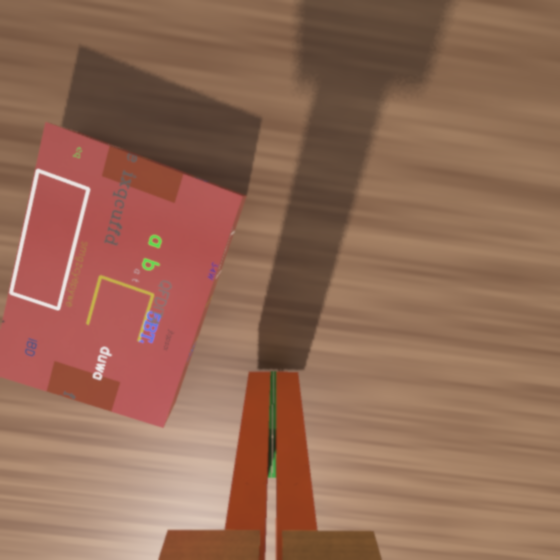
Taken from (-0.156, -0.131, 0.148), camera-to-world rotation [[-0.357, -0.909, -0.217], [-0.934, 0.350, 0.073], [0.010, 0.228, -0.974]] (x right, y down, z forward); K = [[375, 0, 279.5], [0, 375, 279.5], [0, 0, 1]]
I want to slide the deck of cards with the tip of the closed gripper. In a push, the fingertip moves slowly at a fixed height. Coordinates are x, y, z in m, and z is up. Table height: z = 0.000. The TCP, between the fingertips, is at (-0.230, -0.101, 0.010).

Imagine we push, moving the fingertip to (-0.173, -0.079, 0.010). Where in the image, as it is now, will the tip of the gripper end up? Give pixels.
(165, 284)

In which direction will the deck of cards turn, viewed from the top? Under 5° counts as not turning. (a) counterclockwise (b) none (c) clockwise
a
